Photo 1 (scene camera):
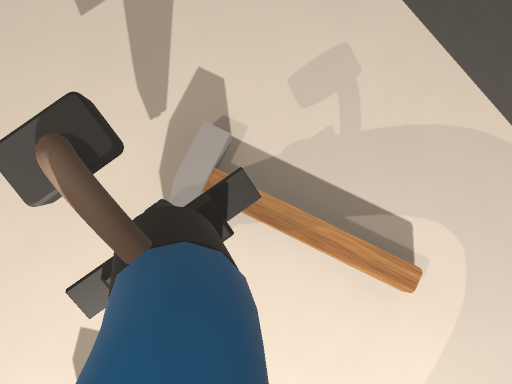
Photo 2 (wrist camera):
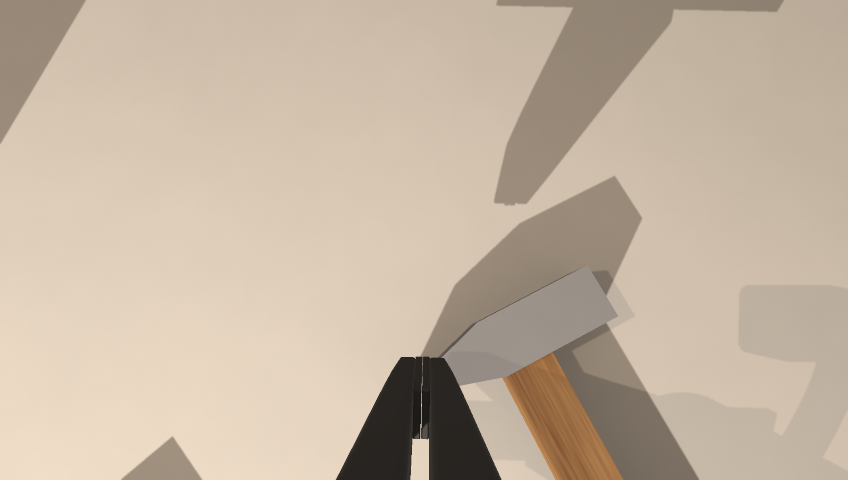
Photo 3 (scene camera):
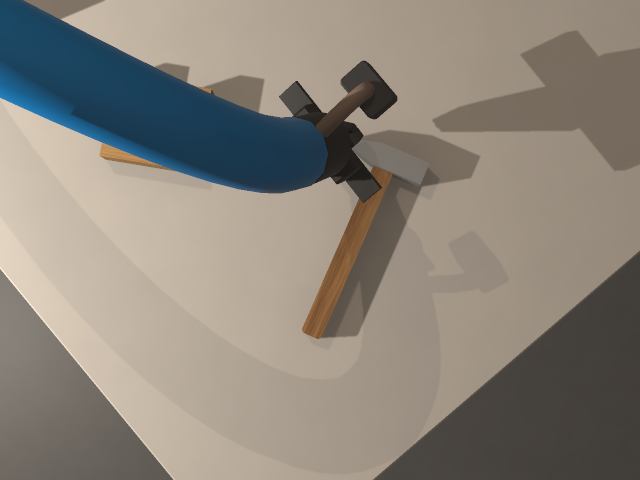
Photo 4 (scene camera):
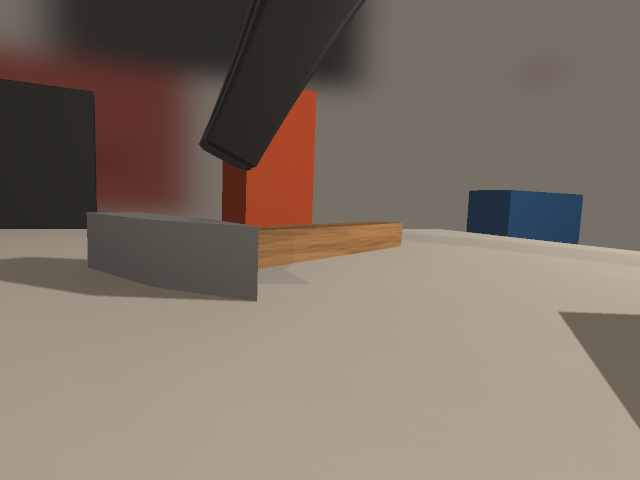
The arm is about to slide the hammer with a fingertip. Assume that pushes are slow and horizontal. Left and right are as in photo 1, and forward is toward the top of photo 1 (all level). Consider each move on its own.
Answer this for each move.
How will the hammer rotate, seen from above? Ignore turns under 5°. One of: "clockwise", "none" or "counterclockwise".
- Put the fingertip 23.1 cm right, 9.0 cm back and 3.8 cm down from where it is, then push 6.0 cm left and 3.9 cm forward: none
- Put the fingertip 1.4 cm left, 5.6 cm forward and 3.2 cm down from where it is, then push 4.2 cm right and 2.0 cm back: none
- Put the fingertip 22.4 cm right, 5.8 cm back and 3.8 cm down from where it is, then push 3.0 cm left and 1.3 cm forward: none
